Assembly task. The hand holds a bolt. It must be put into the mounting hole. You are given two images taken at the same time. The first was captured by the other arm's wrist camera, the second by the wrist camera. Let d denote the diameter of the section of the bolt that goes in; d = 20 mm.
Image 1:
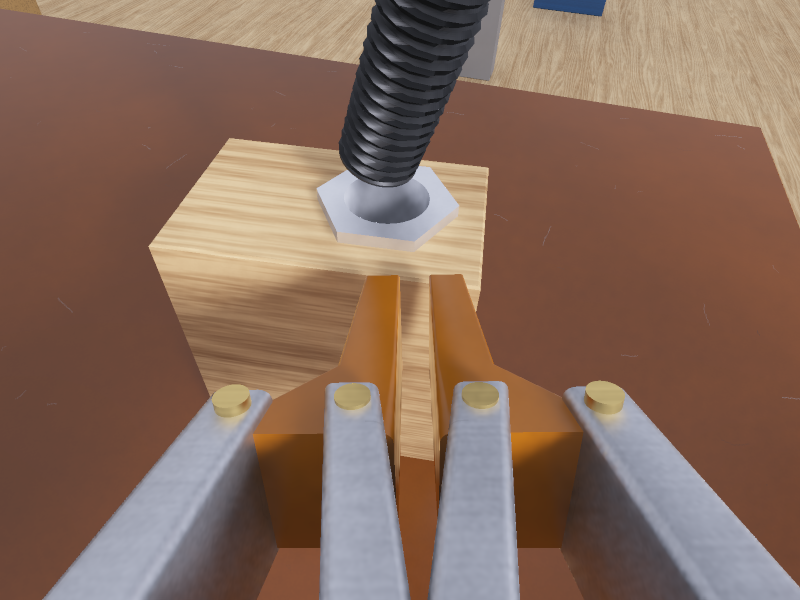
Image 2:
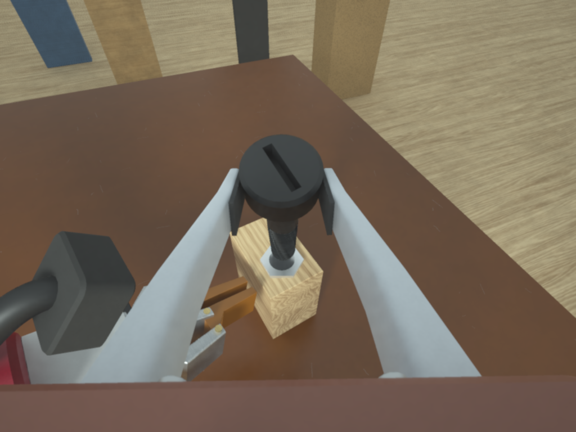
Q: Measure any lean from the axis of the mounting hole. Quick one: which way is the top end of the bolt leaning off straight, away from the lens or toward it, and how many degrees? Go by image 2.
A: Toward the lens, 19°

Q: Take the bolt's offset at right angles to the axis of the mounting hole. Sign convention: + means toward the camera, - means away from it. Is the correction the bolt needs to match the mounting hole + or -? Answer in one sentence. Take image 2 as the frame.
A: The correction is +.

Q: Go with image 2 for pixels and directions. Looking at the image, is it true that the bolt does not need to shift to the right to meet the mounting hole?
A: Yes

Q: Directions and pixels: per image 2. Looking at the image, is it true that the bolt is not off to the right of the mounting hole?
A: No
